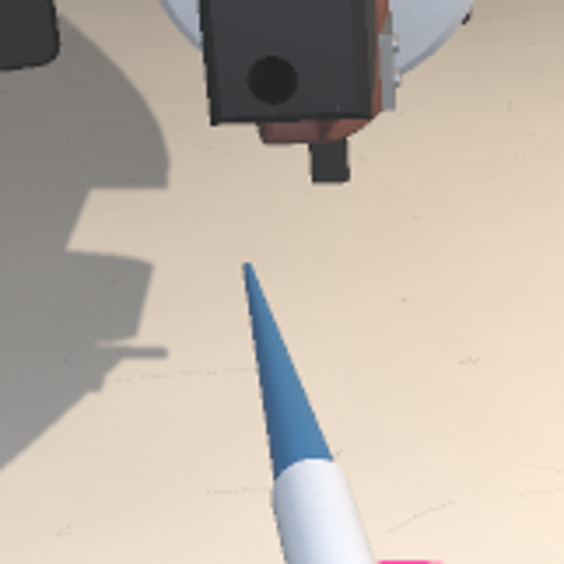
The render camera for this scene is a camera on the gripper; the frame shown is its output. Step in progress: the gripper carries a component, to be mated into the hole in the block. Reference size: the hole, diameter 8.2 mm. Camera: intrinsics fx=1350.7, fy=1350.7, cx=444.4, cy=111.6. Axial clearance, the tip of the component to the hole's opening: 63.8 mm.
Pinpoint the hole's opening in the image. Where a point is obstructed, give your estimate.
(272, 80)
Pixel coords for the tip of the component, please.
(247, 266)
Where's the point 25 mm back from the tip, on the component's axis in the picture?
(274, 363)
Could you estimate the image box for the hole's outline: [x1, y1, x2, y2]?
[247, 56, 298, 104]
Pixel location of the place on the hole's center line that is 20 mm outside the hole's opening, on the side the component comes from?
(260, 125)
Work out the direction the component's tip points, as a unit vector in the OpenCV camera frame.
[-0.24, -0.28, 0.93]
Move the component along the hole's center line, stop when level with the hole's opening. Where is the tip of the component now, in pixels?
(289, 86)
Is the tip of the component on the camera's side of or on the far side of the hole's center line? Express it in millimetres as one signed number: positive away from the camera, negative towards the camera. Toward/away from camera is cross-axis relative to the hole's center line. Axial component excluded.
0
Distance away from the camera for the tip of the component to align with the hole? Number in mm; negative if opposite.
0
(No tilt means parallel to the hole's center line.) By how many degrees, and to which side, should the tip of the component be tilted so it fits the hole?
11° to the right
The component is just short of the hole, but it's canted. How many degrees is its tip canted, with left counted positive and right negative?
+11°
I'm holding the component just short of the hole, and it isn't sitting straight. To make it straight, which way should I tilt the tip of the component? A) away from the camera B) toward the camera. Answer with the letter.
B
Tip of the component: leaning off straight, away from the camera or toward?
Away
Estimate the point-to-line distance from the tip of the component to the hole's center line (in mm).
3
